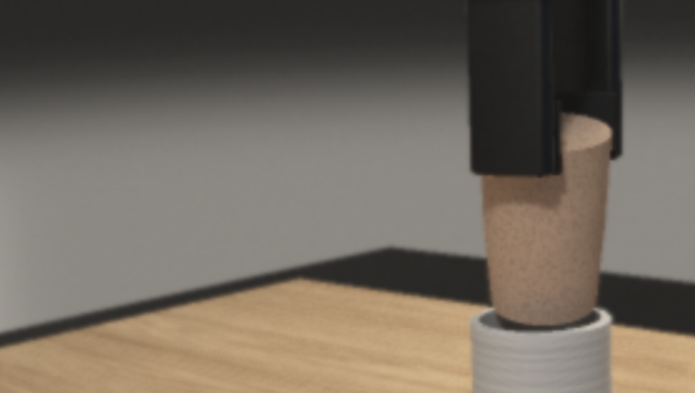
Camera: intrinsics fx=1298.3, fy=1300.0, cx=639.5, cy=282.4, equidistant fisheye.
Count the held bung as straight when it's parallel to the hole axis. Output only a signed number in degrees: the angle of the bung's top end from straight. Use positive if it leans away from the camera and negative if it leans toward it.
-13
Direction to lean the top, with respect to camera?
Away from the camera.
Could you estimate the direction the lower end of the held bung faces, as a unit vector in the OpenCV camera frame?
[-0.04, 0.91, 0.41]
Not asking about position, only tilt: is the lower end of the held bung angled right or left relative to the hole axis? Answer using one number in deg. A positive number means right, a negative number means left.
-1
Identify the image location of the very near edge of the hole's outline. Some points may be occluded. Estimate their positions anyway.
(540,331)
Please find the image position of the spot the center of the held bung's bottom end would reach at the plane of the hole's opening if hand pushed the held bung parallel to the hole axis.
(544,314)
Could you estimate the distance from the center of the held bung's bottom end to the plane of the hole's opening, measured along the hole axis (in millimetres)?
3 mm
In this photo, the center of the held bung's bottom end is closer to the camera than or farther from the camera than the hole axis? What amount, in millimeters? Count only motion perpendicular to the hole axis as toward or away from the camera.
Unclear from this view: probably between 6 mm closer and 6 mm farther. A closer look or another angle would help.
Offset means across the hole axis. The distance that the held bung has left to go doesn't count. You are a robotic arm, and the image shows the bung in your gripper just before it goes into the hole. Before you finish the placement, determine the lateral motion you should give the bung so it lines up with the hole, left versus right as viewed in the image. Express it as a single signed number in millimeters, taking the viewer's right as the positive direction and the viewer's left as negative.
-1 mm
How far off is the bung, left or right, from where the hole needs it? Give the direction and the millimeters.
1 mm right
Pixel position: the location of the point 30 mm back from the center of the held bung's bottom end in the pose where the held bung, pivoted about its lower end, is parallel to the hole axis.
(541,179)
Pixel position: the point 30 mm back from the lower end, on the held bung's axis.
(544,185)
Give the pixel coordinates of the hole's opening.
(540,317)
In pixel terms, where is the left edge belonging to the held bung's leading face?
(492,302)
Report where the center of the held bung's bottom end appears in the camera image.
(543,302)
